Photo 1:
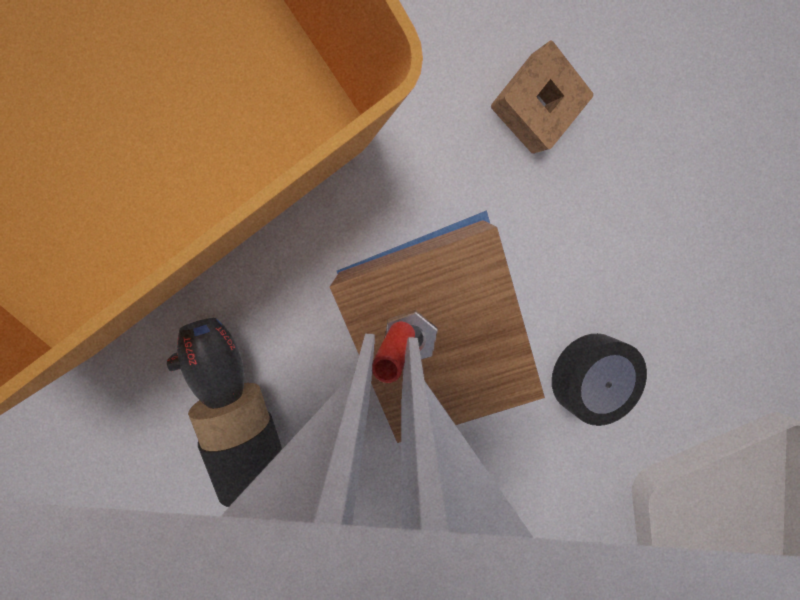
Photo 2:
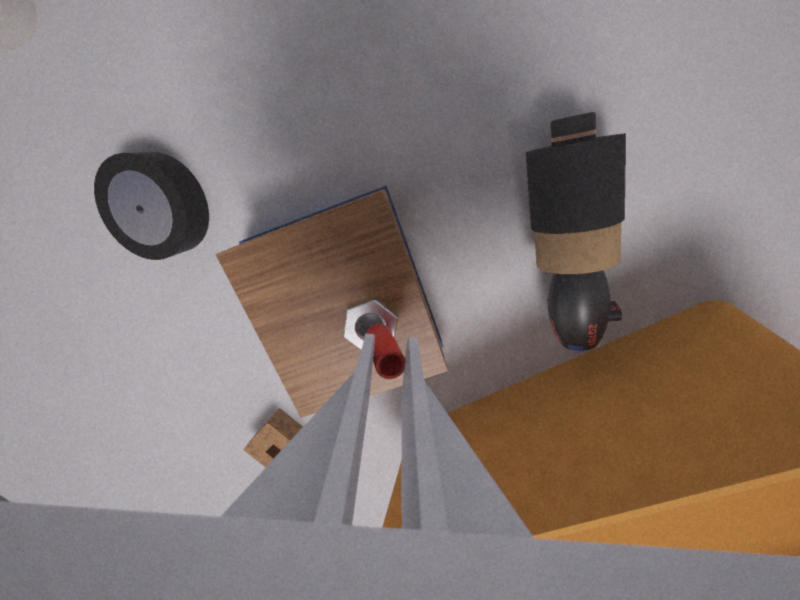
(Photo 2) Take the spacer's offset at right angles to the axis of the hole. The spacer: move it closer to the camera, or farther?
Closer

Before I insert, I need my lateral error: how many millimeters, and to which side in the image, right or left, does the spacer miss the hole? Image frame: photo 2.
4 mm, right

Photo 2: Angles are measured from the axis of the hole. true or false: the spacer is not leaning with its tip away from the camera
false

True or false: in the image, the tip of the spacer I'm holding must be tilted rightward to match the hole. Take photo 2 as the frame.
True

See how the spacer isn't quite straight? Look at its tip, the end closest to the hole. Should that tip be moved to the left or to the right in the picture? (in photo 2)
Right

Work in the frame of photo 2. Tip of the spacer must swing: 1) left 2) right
2
